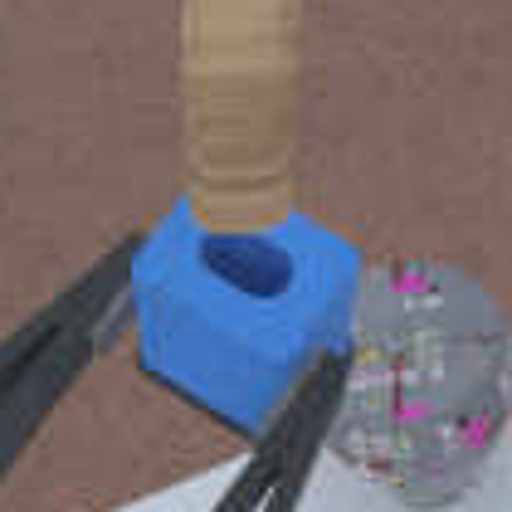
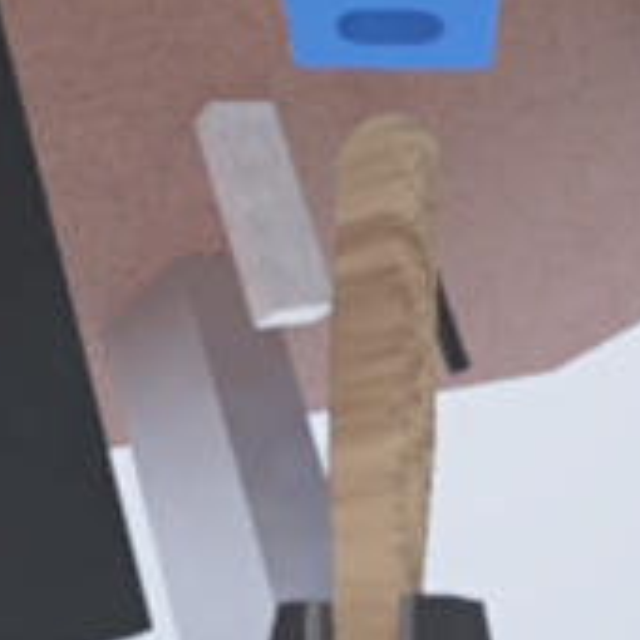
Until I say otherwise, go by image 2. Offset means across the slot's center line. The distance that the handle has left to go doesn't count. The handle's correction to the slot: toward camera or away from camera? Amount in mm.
Away from camera, 1.7 mm.
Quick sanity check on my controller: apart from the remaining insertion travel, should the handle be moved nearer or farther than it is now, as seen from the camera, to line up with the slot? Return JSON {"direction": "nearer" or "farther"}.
{"direction": "farther"}
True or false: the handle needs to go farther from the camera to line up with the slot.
True
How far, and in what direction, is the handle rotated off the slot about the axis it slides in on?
37.1 degrees counterclockwise
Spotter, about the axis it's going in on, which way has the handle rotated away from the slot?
Counterclockwise
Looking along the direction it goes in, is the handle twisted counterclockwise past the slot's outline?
Yes.
